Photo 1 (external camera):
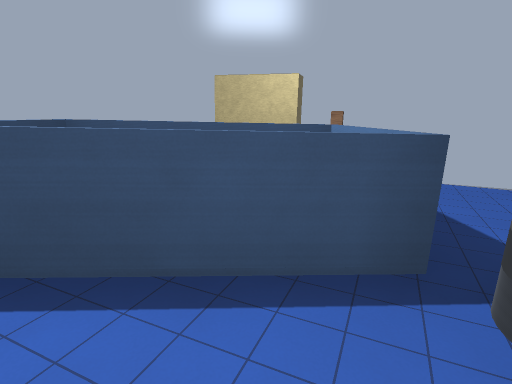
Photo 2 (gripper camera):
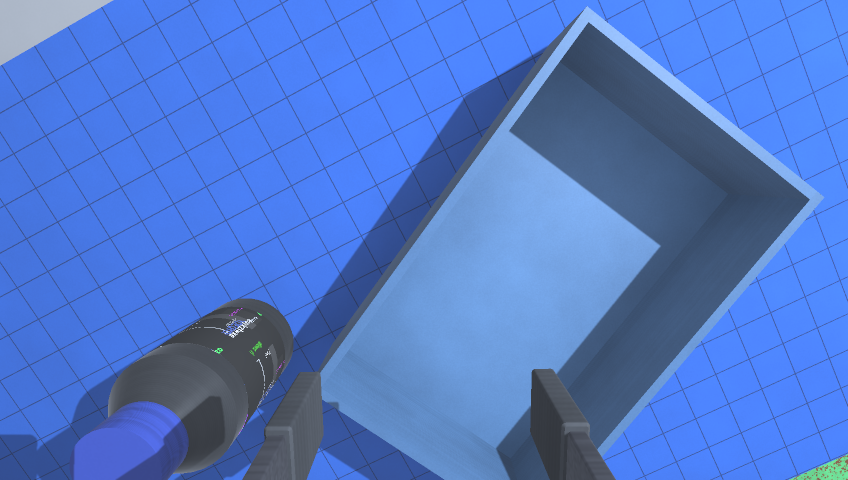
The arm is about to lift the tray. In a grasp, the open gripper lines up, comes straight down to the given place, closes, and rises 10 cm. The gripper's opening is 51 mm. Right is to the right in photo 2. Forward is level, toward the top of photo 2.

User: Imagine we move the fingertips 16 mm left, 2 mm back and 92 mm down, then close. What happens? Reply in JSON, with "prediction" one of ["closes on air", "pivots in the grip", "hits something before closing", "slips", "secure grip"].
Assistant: {"prediction": "secure grip"}

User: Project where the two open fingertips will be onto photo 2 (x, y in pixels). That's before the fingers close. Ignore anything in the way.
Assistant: (332, 303) and (445, 301)

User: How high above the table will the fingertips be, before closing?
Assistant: 32 mm
